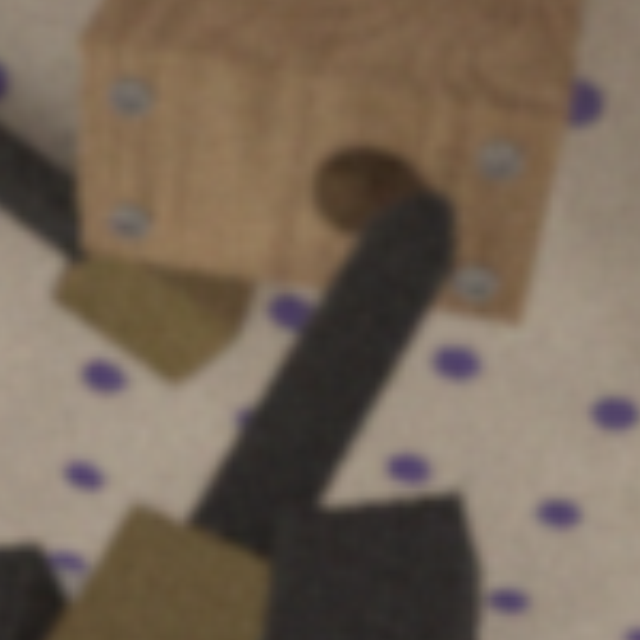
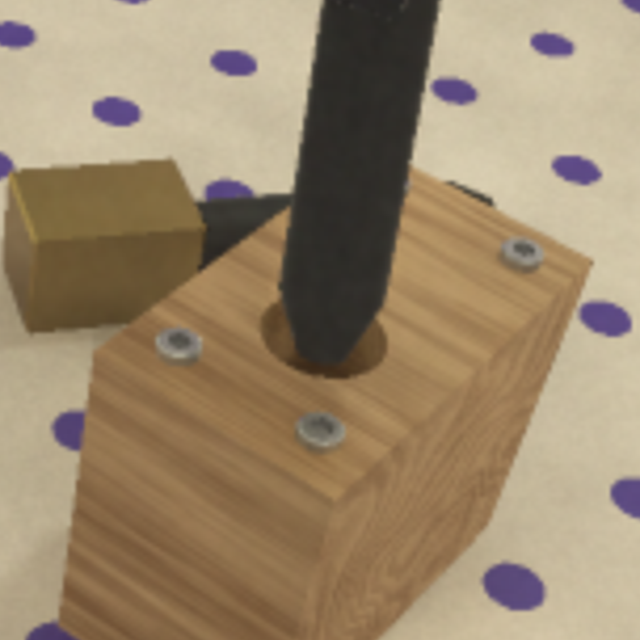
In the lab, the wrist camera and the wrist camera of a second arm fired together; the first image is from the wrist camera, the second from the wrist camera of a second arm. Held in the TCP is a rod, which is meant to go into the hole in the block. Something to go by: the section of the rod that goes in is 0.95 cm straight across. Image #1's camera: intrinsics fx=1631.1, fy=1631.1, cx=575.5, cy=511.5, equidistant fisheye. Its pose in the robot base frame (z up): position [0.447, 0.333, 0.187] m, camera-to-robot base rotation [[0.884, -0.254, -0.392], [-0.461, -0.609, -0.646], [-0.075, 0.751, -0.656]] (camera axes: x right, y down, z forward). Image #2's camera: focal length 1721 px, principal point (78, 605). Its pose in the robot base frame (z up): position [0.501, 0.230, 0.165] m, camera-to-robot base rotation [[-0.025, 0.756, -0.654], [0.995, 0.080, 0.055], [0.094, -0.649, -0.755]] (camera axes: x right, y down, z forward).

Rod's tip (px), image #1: (435, 204)
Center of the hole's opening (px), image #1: (370, 195)
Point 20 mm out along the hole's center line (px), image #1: (333, 332)
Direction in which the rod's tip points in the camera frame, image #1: [0.37, -0.80, 0.47]
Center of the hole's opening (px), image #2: (323, 334)
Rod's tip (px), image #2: (321, 355)
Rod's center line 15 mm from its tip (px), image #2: (349, 189)
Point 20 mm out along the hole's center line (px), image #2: (370, 154)
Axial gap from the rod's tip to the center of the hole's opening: 4 mm
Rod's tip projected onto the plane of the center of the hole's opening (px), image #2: (313, 386)
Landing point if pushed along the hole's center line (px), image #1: (441, 180)

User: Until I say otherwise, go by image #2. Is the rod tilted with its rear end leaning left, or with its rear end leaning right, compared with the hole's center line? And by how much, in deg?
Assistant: Left, 5 deg

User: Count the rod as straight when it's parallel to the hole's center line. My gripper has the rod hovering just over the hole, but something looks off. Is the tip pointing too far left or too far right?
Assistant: Too far right.

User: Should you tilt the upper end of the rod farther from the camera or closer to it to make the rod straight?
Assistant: closer

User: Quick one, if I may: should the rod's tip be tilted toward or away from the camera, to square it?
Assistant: Away

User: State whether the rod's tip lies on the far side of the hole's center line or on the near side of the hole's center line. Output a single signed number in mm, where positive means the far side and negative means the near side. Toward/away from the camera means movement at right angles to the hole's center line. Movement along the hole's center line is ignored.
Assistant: -7

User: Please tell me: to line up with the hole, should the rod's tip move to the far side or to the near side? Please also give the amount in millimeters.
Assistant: Far side, 7 mm

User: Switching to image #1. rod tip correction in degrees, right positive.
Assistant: -15

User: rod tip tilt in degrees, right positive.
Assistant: 15

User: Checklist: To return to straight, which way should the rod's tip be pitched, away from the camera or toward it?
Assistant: The tip should be pitched 14° away from the camera.

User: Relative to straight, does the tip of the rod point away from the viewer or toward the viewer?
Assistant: toward
